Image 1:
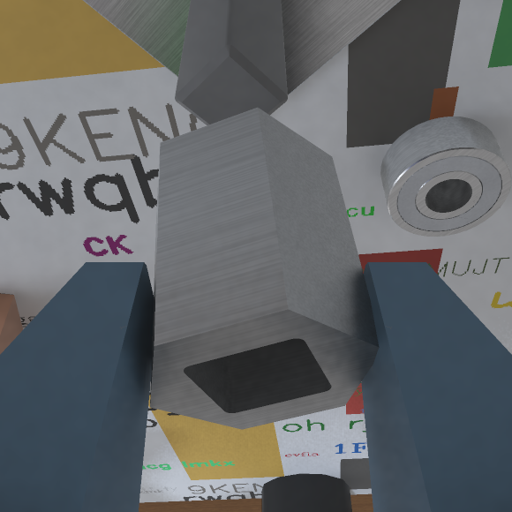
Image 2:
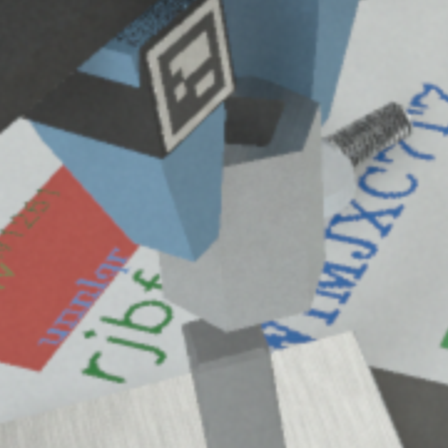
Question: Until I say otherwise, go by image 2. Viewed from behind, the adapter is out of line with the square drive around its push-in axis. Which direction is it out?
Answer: Clockwise
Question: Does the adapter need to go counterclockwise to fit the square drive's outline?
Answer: Yes
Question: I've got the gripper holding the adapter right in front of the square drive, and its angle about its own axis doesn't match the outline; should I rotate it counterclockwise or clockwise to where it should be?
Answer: Rotate it 25.1° counterclockwise.
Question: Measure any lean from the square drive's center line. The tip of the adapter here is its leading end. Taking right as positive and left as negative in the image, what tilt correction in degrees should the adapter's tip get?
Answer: 4.3°
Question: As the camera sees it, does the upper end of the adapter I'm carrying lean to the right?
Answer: Yes
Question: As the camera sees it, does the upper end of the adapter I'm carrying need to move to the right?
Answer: No
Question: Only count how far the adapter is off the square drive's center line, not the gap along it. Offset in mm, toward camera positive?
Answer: 2.1 mm
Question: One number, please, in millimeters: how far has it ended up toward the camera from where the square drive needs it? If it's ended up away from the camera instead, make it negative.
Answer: +2.1 mm
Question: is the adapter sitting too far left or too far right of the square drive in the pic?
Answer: too far right
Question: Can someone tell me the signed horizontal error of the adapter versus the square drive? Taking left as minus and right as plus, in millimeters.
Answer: +5.0 mm
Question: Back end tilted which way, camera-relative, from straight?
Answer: Away from the camera.
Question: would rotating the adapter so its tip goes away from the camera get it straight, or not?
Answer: yes
